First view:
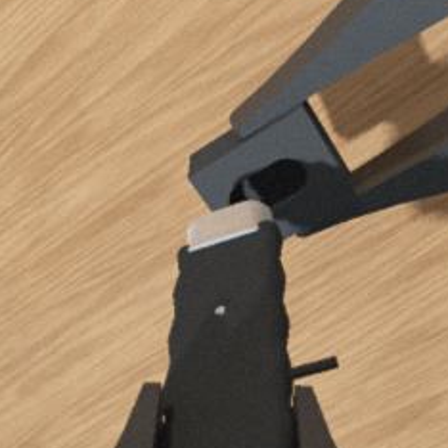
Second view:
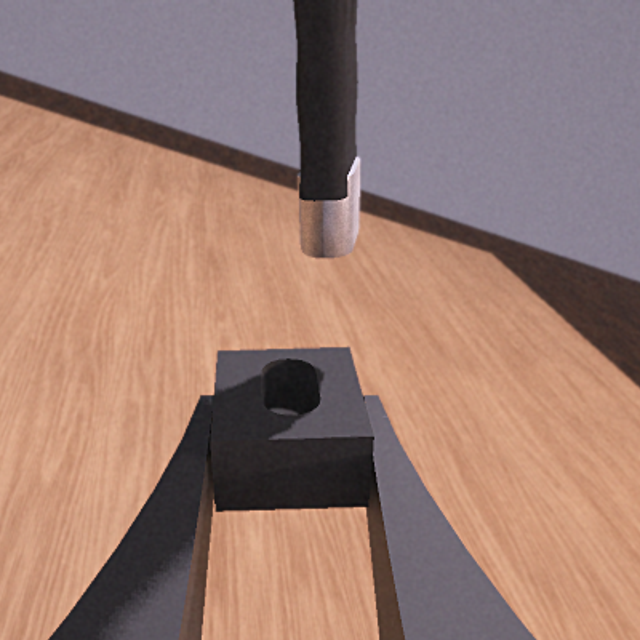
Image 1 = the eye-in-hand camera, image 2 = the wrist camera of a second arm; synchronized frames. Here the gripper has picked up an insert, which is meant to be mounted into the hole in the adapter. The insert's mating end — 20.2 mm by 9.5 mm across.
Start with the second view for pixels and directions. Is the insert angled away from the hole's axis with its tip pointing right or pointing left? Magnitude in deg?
2 deg right

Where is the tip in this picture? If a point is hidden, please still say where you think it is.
(330, 241)

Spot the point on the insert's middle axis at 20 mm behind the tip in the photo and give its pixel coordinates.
(329, 127)

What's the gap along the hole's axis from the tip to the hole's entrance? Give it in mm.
26.9 mm

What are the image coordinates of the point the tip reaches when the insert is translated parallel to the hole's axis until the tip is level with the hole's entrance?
(327, 368)

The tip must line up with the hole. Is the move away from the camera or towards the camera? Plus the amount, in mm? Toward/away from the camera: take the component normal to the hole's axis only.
6.8 mm towards

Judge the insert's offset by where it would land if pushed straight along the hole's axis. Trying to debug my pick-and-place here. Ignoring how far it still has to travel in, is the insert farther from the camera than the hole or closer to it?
Farther

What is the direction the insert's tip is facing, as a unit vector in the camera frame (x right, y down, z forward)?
[0.06, 0.87, 0.48]

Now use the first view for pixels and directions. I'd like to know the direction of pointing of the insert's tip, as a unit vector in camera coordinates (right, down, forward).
[0.02, -0.62, 0.78]

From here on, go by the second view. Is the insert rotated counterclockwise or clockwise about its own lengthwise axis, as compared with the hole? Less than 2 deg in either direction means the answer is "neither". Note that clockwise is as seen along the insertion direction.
clockwise

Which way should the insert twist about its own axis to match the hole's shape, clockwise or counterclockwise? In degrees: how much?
13 deg counterclockwise

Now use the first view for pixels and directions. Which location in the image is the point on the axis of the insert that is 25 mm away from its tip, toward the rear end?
(229, 284)

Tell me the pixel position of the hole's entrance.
(267, 189)

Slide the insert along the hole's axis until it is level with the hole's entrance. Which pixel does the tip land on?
(230, 177)

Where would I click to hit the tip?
(230, 225)

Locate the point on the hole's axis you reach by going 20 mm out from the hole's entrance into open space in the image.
(270, 224)

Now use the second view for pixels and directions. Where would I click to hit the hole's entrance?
(289, 385)

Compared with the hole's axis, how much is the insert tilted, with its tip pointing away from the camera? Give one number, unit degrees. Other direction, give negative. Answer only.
-1

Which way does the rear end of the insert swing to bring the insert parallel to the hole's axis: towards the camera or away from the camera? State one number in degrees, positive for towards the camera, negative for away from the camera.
1

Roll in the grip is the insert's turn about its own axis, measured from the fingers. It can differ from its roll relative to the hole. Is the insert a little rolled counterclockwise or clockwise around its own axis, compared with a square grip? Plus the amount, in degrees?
21 deg counterclockwise

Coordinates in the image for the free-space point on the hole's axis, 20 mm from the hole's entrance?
(289, 290)
